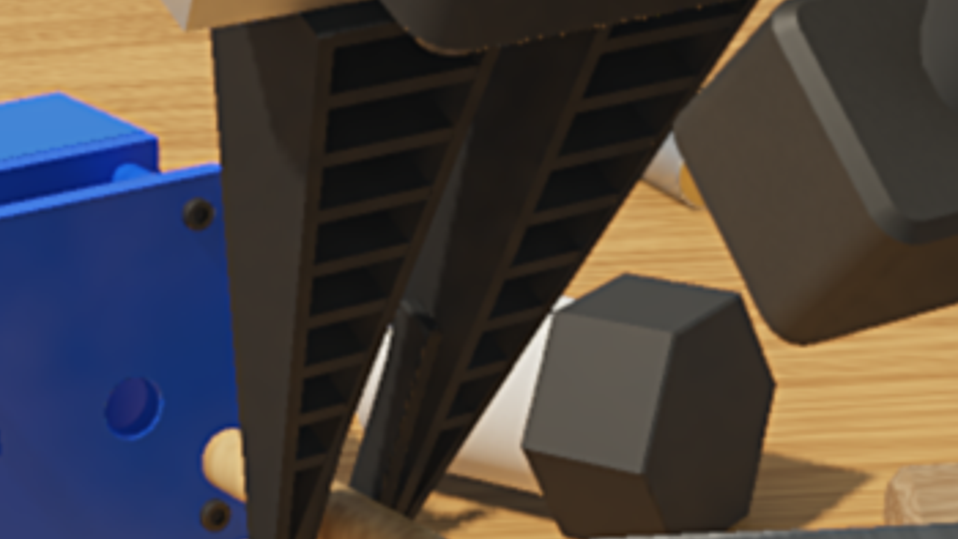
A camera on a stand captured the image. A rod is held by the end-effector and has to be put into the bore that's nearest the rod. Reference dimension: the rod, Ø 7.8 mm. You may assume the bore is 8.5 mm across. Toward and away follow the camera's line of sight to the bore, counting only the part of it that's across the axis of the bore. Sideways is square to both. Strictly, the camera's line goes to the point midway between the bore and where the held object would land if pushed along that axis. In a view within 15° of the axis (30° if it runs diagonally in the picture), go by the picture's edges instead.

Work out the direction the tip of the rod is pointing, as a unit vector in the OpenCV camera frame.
[-0.54, -0.07, 0.84]
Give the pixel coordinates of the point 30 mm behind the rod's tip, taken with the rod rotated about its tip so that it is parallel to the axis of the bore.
[345, 531]
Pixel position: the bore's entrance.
[133, 407]
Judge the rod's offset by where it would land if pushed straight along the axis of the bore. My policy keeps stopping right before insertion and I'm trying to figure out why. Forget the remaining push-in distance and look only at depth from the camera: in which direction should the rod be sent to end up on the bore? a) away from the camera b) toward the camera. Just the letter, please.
b
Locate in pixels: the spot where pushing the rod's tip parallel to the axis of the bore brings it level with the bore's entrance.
[141, 404]
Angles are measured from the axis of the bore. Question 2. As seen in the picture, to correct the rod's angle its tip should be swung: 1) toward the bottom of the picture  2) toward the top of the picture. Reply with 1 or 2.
2
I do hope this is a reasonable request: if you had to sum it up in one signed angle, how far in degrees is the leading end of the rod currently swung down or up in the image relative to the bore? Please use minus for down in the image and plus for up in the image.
-2°
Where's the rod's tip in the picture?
[228, 458]
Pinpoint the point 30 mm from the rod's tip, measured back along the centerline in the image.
[347, 523]
